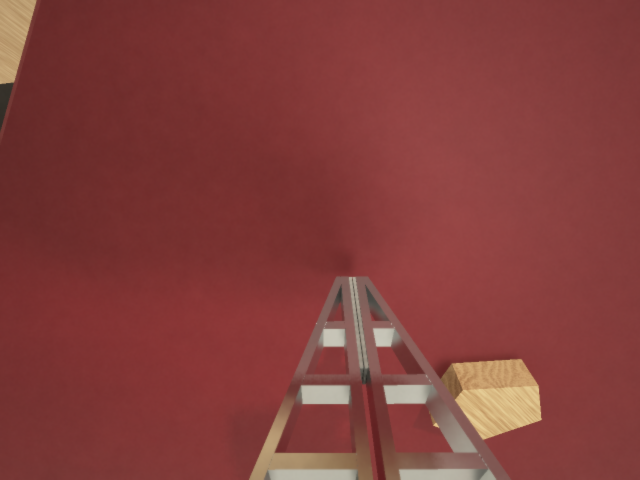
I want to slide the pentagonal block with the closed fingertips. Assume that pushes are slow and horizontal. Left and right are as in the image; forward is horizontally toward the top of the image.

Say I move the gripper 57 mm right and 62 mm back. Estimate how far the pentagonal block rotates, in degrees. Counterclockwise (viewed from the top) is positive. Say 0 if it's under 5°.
0
